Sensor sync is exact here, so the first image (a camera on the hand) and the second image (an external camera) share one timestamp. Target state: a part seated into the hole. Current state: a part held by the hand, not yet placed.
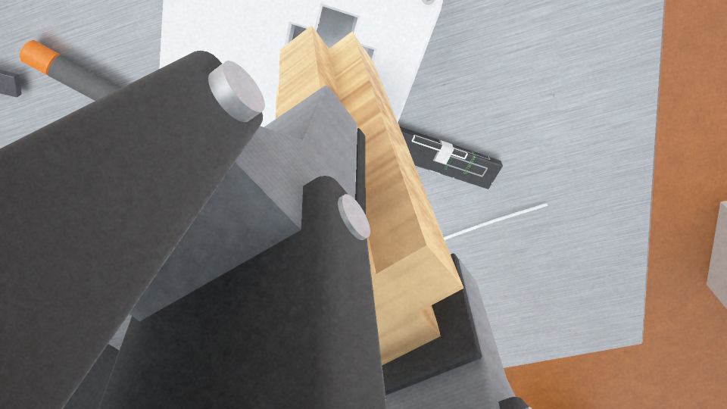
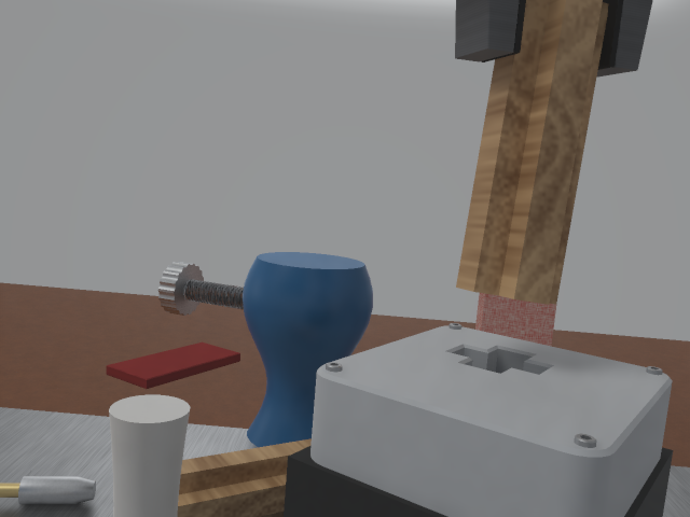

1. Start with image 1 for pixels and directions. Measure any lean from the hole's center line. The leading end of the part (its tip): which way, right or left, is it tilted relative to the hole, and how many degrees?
Left, 8°
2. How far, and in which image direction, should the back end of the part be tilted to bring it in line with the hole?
8° to the left
